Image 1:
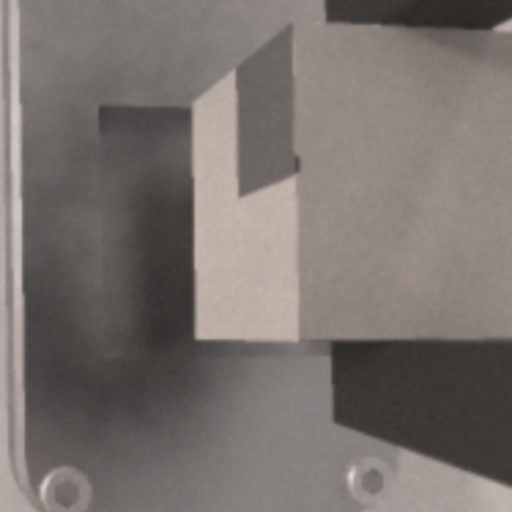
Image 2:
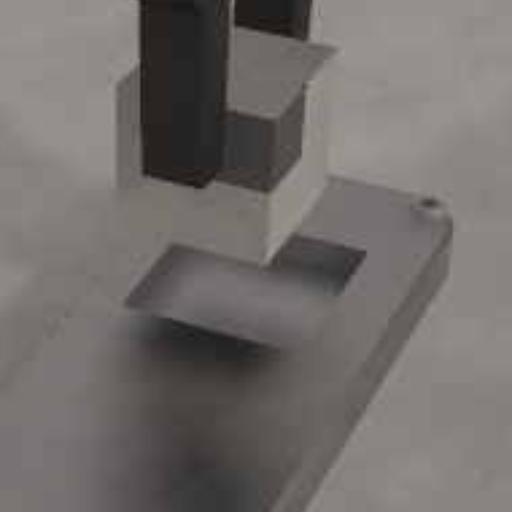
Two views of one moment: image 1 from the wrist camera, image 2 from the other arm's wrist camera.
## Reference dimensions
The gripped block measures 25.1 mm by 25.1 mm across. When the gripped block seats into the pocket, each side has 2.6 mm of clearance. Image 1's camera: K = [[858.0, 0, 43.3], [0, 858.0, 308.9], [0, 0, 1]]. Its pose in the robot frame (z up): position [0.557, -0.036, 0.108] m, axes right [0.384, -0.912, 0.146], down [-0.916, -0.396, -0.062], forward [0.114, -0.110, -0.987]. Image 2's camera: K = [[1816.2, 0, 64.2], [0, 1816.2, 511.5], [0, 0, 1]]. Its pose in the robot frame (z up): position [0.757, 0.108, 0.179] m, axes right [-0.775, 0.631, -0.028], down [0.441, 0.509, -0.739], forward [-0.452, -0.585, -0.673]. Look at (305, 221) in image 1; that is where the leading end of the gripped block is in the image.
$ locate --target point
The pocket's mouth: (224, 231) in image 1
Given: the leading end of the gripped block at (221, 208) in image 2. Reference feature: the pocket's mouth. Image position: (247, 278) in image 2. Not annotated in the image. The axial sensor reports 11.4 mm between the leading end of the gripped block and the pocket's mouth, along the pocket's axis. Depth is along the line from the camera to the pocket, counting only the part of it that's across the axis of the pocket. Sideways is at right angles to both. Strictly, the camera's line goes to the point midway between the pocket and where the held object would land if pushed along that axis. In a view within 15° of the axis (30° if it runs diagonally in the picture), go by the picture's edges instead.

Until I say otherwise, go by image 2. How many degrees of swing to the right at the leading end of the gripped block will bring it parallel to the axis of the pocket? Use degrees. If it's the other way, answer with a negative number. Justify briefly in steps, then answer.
Leading end at (221, 208)
20 mm back along its center line: (227, 93)
If it were straight, that would be at (226, 95)
The difference has a component of 1.5 px to the right
At about 6.68 px/mm, that's 1.5 / 6.68 = 0.2 mm
Its back end leans asin(0.2 / 20) = 1° that way, so its leading end points to the left
Answer: 1
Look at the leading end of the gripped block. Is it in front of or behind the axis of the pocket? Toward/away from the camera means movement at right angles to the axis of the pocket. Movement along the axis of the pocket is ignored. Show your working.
Image 2: leading end at (221, 208), pocket at (247, 278)
Image 1: leading end at (305, 221), pocket at (224, 231)
Let g be the gap along the axis, d the offset away from image 2's camera, and s the offset to the right in image 2
s ≈ -4.4 mm
In image 2 it looks 10.7 mm out along the axis: 0.82 g + 0.57 d + 0.01 s = 10.7
In image 1 it looks 2.5 mm across the axis (down is positive): 1.0 d - 0.01 s = 2.5
Solving: g = 11.4 mm, d = 2.5 mm
Answer: Behind
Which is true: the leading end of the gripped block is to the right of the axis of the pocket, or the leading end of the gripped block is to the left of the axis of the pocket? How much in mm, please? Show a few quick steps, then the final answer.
Leading end at (221, 208), pocket at (247, 278)
Gap along the axis ≈ 11.4 mm
Pushed straight in, it lands at (219, 268)
Its miss has a component of 27.6 px to the left
Scale that way ≈ 6.23 px/mm
Offset = 27.6 / 6.23 = 4.4 mm
Answer: Left, 4.4 mm
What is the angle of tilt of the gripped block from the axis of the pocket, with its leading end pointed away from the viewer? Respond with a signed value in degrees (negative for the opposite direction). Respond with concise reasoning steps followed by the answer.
If it were straight, the gripped block would be seen about 57° from end-on
It's seen about 59° from end-on
Its back end leans 59 - 57 = 2° away from the viewer, so its leading end points toward the viewer
Answer: -2
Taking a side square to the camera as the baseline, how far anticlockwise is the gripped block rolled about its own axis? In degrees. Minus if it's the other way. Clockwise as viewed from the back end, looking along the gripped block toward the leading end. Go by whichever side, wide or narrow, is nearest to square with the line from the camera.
-22
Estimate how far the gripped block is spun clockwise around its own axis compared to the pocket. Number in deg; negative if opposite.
0
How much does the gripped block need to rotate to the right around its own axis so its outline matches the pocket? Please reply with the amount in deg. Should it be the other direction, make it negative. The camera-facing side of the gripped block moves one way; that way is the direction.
0
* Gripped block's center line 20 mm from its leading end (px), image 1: (411, 192)
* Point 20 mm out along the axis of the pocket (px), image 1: (296, 200)
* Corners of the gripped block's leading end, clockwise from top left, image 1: (192, 103), (410, 109), (414, 336), (195, 338)
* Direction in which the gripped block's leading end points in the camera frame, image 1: [-0.15, 0.03, 0.99]
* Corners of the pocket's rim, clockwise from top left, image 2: (199, 209), (368, 251), (300, 354), (121, 305)
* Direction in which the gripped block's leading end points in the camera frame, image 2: [0.01, 0.76, 0.65]
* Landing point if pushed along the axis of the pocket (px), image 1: (263, 236)
